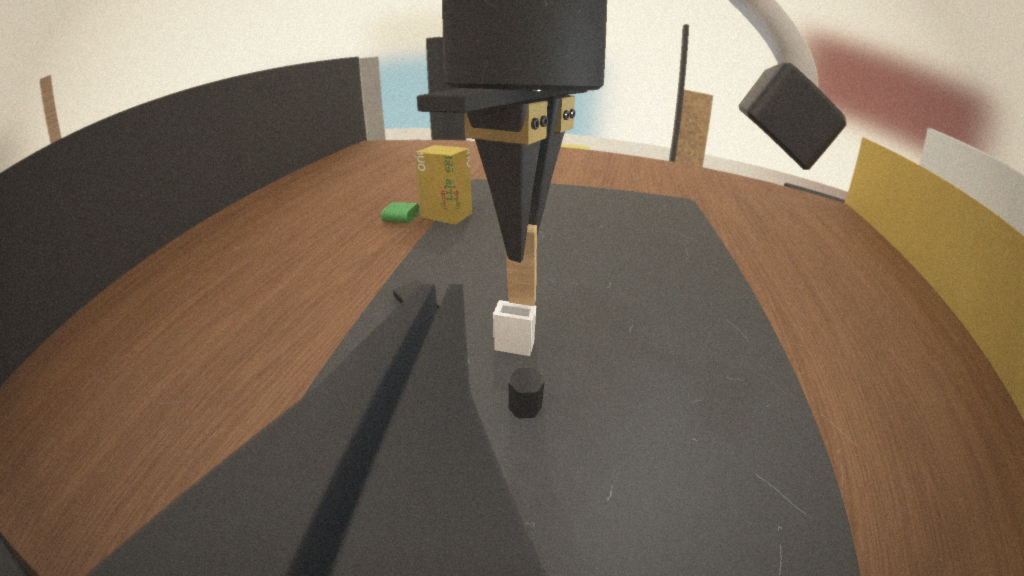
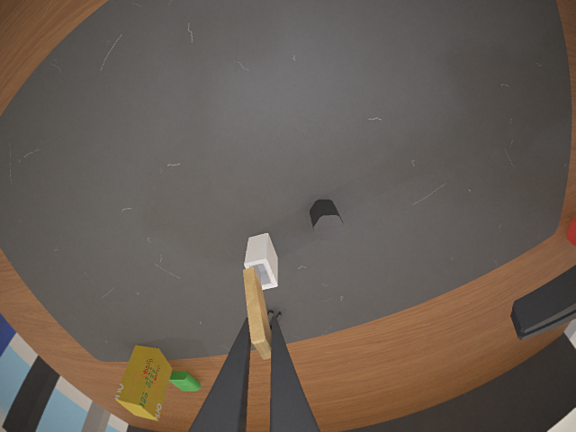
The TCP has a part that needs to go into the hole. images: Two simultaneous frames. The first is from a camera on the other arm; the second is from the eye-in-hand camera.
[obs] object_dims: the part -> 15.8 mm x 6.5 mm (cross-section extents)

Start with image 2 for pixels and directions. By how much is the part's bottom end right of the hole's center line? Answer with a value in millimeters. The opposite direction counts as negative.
-5.5
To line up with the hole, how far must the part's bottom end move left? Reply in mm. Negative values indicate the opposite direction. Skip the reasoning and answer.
-5.5
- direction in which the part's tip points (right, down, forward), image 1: [0.05, 0.72, 0.69]
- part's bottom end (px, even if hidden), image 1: x=522, y=301
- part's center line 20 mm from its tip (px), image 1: x=521, y=277
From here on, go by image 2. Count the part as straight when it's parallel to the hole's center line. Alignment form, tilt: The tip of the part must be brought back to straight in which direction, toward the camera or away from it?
The tip must be brought back 4° toward the camera.
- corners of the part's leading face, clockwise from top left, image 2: x=244, y=269, x=252, y=267, x=259, y=283, x=252, y=286
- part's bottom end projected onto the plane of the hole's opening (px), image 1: x=522, y=306
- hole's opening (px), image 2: x=261, y=275
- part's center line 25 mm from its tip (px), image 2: x=256, y=304
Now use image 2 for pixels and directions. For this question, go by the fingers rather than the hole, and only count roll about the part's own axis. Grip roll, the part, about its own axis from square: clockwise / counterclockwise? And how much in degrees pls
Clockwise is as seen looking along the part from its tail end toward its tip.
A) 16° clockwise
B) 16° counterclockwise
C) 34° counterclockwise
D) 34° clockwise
B
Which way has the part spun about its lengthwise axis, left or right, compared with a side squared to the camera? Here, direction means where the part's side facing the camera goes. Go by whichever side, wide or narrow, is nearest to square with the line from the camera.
left
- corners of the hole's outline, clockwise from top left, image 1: x=502, y=303, x=530, y=307, x=527, y=315, x=499, y=311
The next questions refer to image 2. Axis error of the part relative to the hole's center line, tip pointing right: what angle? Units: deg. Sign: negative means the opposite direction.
-9
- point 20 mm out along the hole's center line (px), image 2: x=259, y=298
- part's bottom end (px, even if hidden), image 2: x=252, y=276
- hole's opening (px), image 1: x=515, y=309
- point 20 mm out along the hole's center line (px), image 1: x=515, y=282
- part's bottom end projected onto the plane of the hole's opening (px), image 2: x=252, y=273
